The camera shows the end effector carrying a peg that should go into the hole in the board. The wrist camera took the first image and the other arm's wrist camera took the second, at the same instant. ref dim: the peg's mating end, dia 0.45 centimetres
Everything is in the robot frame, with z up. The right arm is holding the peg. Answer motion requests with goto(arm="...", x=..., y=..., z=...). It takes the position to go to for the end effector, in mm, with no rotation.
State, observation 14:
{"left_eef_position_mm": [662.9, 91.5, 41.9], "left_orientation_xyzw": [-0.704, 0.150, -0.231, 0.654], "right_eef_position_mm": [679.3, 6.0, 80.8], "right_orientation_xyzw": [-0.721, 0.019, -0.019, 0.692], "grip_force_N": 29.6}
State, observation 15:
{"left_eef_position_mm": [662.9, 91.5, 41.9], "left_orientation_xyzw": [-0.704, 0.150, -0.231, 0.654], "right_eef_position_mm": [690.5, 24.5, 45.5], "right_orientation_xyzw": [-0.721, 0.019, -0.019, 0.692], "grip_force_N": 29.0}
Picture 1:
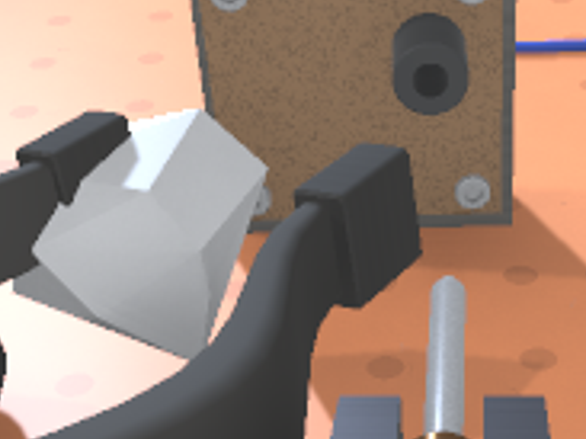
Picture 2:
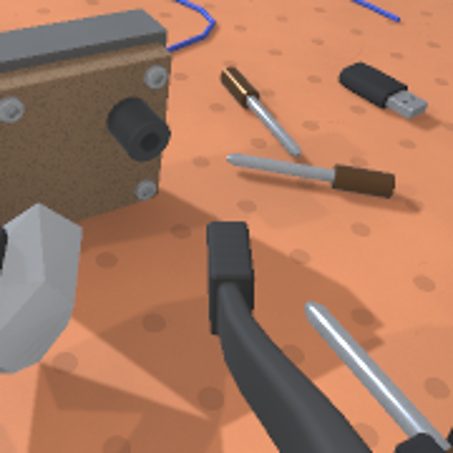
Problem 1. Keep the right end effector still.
goto(arm="right", x=690.5, y=24.5, z=45.5)
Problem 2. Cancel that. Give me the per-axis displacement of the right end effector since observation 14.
[11.2, 18.5, -35.3]
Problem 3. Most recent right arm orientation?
[-0.721, 0.019, -0.019, 0.692]
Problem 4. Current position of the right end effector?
[690.5, 24.5, 45.5]
